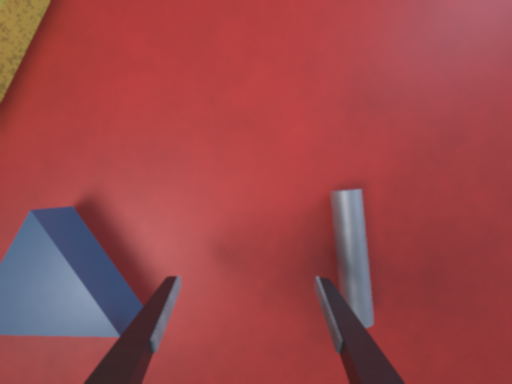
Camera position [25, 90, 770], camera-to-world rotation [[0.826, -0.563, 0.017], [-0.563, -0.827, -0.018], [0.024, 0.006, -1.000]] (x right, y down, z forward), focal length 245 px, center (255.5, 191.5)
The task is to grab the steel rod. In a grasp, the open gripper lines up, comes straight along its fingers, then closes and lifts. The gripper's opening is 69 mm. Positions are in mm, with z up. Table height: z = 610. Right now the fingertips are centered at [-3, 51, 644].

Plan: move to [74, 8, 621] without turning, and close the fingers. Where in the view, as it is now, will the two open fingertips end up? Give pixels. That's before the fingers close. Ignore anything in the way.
[335, 254] and [445, 255]

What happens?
It's held firmly, and lifts cleanly.

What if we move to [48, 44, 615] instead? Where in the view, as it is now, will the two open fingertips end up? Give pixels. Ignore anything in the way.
[266, 228] and [373, 229]

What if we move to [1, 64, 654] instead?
[166, 263] and [312, 264]

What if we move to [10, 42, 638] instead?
[214, 277] and [341, 278]
